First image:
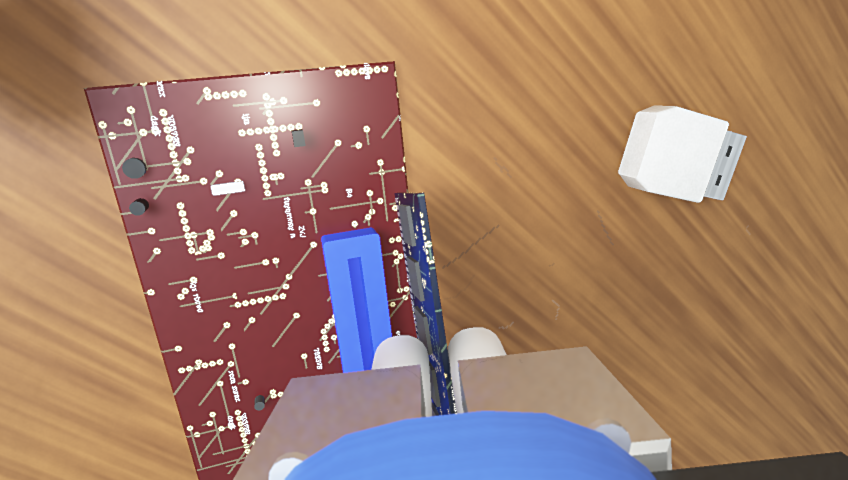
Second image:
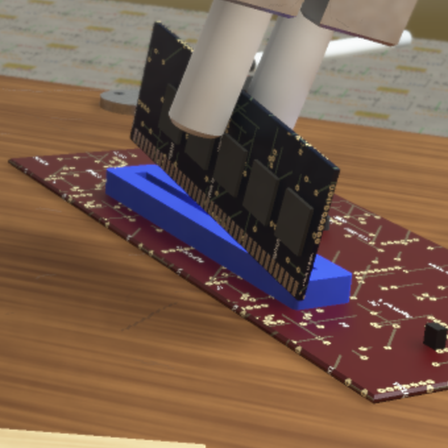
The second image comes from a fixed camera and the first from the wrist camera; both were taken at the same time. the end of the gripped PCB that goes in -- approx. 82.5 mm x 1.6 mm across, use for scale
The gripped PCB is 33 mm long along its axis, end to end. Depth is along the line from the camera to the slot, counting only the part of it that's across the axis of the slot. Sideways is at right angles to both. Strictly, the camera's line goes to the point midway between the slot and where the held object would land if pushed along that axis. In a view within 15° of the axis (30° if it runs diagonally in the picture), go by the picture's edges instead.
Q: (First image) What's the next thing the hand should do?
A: Tilt the gripped PCB's tail end 11.6 degrees farther from the camera, pivoting on its leading end. Move the gripped PCB 19 mm left and 15 mm farther from the camera. Then push it straight in.
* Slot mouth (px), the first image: [372, 382]
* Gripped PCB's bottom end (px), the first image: [418, 331]
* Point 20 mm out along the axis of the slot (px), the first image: [385, 421]
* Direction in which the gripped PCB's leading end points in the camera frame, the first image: [-0.21, -0.09, 0.97]
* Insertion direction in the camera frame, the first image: [-0.28, -0.28, 0.92]
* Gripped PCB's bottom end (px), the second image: [209, 213]
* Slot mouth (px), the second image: [218, 216]
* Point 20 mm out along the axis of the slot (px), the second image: [224, 142]
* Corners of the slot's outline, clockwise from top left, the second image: [134, 172], [146, 171], [317, 269], [304, 270]
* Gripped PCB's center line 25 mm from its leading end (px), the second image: [232, 120]
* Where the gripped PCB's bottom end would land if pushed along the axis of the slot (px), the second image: [206, 245]
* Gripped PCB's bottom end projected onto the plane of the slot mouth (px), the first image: [411, 319]
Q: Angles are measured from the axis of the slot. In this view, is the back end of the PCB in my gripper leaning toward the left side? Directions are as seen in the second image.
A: No
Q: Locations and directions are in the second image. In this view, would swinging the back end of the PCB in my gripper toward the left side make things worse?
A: No
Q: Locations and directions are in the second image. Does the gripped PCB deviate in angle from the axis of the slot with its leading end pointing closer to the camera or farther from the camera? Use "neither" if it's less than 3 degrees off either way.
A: Farther
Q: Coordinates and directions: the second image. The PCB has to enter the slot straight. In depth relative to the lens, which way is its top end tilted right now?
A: Toward the lens
